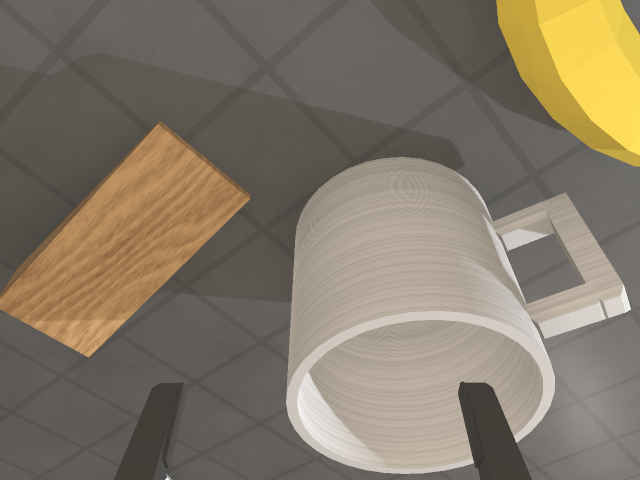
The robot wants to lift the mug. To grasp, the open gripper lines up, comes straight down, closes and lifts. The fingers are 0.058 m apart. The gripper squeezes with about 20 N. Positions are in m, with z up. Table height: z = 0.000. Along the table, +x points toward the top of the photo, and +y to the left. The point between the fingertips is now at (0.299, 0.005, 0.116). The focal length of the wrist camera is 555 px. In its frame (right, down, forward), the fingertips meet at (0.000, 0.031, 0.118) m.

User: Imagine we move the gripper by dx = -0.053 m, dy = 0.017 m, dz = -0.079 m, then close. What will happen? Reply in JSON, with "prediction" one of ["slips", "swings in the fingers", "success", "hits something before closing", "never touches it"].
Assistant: {"prediction": "success"}
